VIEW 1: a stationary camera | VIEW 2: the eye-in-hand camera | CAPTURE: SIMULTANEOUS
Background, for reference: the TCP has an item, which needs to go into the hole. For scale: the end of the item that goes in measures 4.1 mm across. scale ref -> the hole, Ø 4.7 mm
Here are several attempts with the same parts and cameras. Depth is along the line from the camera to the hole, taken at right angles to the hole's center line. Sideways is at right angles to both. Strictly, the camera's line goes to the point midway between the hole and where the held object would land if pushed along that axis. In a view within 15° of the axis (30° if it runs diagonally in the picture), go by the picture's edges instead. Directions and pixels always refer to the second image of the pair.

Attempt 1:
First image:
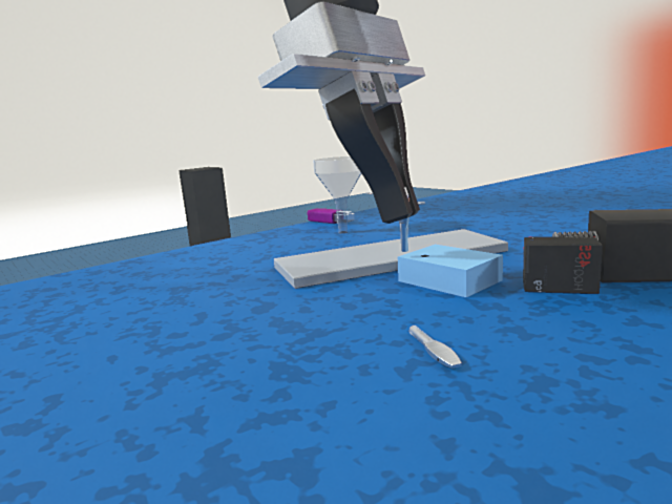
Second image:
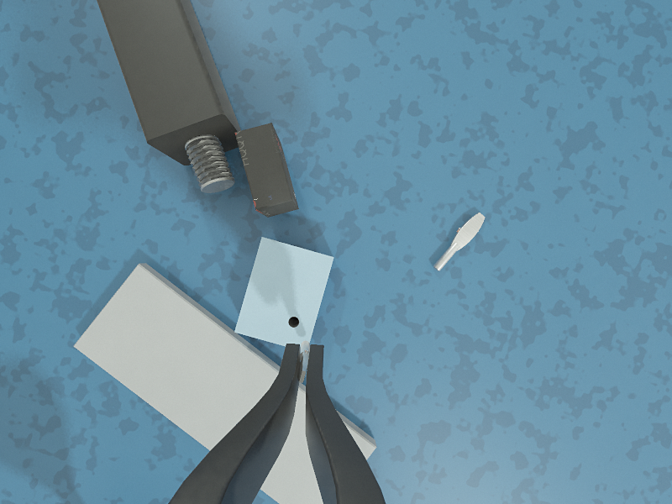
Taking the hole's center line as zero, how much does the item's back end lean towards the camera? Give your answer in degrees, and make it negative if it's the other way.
3
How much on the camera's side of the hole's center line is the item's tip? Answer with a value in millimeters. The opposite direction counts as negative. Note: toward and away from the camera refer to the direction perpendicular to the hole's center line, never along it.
-6.9
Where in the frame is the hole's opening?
[293, 322]
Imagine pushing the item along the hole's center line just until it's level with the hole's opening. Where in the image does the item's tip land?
[306, 342]

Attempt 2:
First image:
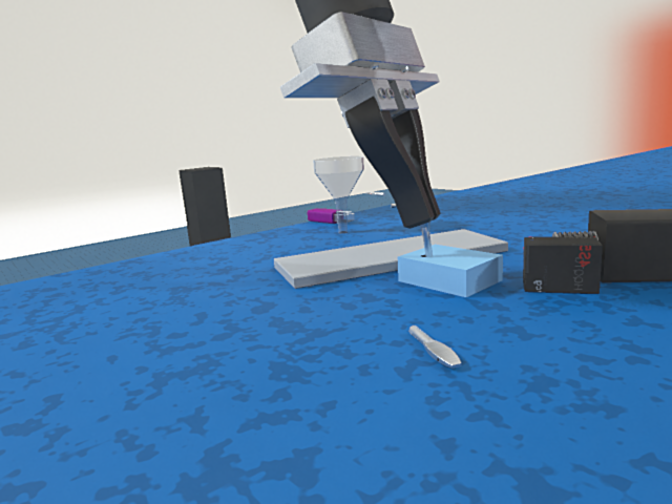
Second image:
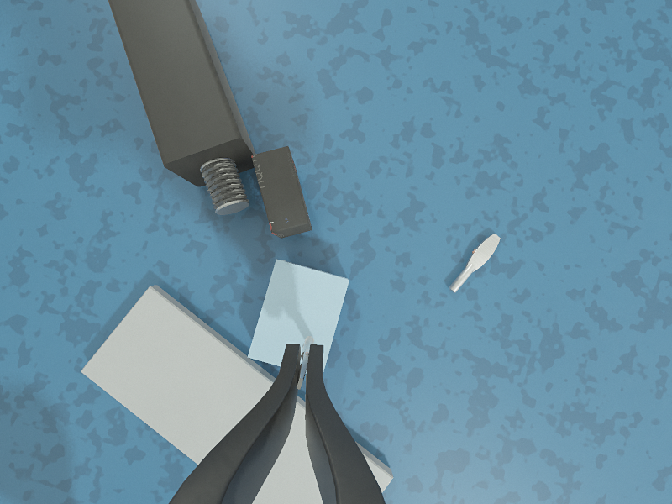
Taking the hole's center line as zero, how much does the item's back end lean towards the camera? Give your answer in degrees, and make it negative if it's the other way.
-8
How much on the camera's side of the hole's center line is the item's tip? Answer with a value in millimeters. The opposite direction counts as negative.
3.0
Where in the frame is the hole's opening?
[308, 346]
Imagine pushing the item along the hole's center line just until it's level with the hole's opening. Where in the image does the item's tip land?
[309, 339]

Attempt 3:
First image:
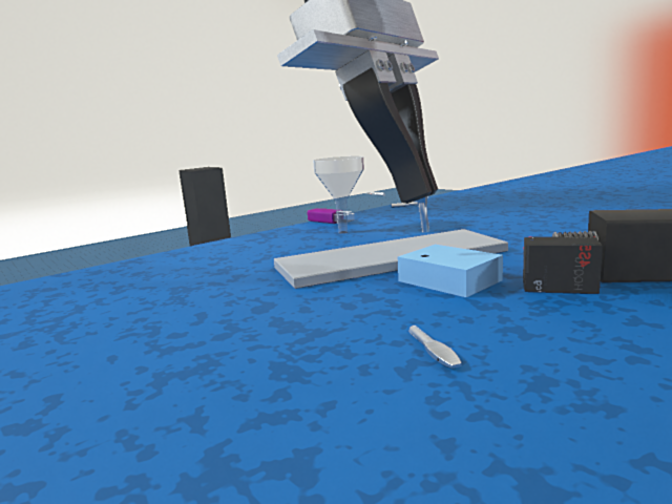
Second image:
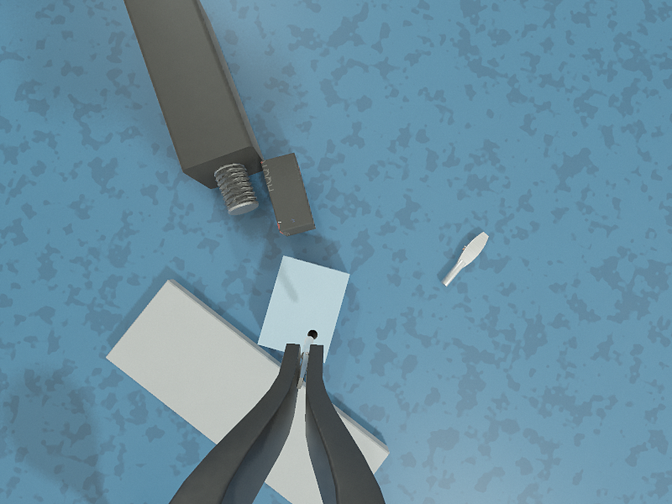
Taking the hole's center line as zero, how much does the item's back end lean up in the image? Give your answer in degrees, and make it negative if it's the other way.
-7
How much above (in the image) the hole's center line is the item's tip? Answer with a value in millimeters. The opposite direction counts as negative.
0.9
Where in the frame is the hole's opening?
[312, 334]
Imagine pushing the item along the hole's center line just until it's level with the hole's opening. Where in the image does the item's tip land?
[311, 332]
